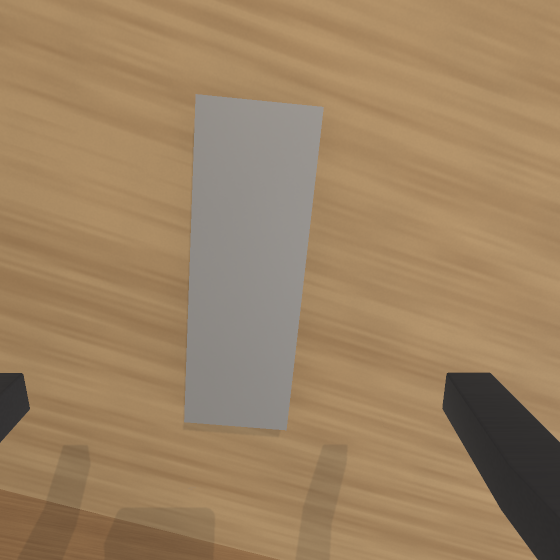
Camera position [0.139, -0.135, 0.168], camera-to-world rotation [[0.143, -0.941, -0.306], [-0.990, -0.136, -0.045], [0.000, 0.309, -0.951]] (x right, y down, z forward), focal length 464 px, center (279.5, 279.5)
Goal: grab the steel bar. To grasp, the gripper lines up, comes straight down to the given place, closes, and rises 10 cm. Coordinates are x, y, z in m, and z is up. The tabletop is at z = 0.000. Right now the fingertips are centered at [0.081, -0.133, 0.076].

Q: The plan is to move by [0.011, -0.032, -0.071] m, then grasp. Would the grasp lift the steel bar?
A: No
